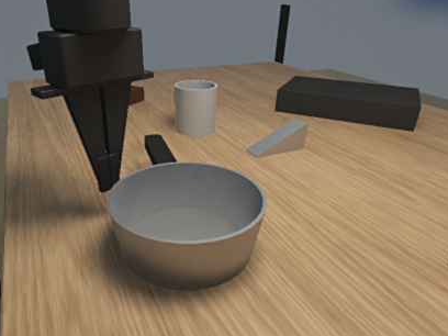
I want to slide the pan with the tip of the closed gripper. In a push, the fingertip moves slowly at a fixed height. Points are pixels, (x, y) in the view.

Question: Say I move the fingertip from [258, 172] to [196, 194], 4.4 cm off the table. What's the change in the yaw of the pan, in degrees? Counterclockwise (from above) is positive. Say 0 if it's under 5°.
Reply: 0
